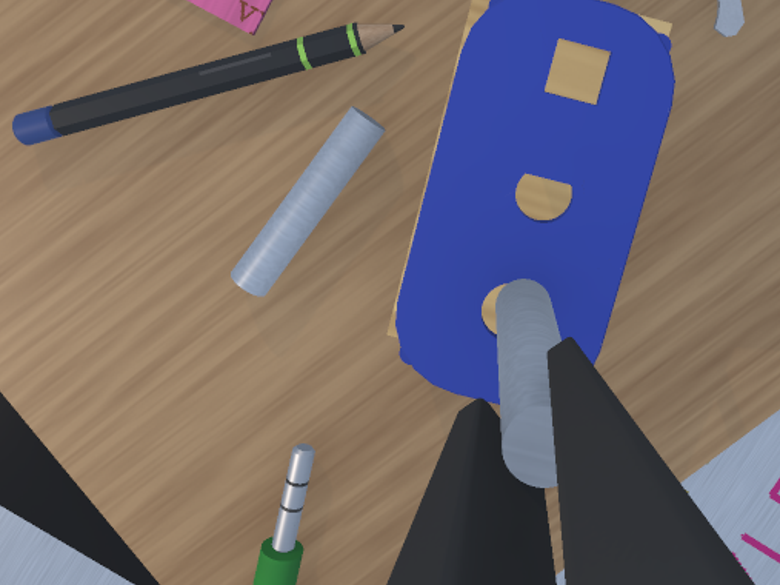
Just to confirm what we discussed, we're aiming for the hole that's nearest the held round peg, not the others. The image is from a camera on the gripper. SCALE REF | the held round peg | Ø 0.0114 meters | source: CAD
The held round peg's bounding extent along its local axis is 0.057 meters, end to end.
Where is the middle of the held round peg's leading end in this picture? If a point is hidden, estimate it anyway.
x=523, y=306
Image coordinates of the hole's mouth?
x=511, y=312
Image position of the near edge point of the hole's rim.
x=508, y=283
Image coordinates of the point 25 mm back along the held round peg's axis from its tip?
x=530, y=353
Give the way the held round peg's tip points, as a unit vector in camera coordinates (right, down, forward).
[-0.01, -0.11, 0.99]
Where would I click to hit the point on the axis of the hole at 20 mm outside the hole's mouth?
x=516, y=351
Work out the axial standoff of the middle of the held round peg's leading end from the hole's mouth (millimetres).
1.5
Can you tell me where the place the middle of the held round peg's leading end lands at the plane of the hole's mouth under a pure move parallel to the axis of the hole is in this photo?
x=523, y=303
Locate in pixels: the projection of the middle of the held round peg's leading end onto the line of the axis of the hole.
x=512, y=315
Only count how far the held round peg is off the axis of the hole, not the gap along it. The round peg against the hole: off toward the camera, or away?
toward the camera
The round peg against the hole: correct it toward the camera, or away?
away
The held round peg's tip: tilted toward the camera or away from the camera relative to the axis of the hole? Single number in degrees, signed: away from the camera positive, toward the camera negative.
1
